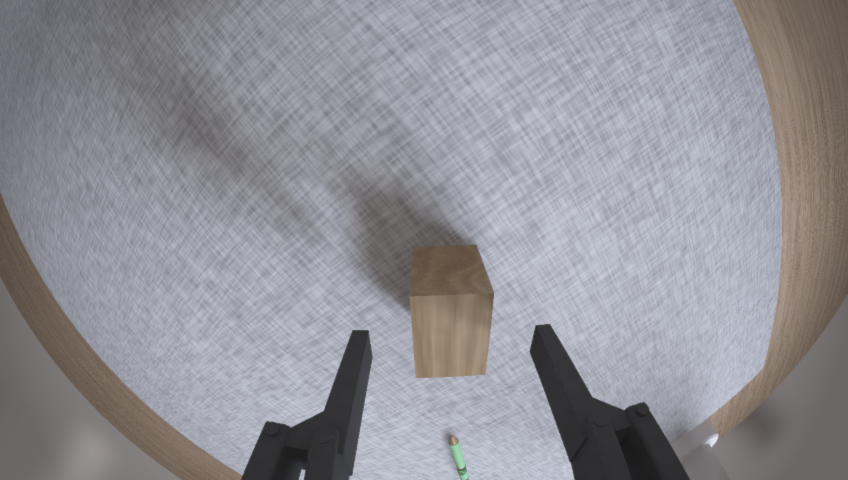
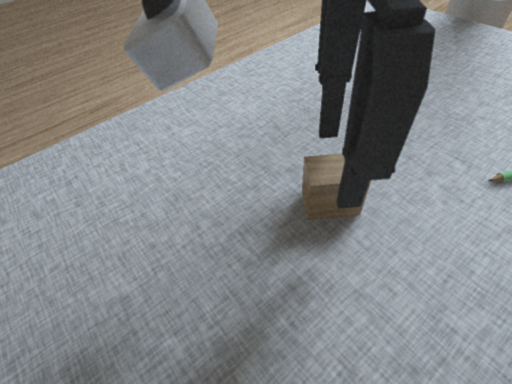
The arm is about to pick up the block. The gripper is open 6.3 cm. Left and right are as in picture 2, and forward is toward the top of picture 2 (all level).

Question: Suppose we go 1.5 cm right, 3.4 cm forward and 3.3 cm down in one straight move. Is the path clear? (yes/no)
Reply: no
